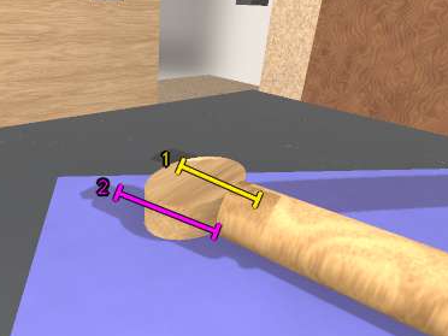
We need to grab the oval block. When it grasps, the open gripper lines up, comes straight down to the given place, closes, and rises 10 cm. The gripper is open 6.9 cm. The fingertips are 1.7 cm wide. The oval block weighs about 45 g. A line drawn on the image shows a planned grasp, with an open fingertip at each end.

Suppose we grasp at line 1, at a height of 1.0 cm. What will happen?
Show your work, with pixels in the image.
Open fingertips: (180, 166) and (257, 199)
Way in: clear.
The fingers overlap it by 1.2 cm from their tips.
Width at the pads: 4.6 cm
Once gripped, the pads press on it about 20° from head-on.
Weight: about 45 g
Center of mass: (196, 193), 2.6 cm horizontally from the middle of where it's gripped
The pads can hold that.
Answer: It's held firmly, and lifts cleanly.
